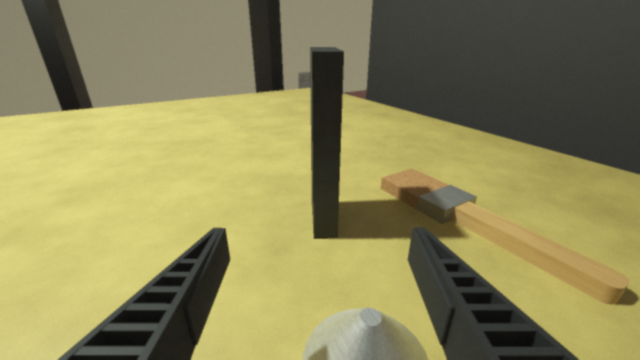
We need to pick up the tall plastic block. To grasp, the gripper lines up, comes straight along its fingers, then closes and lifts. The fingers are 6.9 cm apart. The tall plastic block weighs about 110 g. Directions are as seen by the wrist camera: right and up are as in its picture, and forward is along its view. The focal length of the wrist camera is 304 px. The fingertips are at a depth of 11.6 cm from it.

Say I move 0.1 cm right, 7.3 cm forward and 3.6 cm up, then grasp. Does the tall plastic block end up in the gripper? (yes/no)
no

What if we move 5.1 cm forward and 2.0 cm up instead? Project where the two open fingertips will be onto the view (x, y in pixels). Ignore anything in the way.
(256, 187) and (382, 187)

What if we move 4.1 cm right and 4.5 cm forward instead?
(330, 225) and (460, 226)
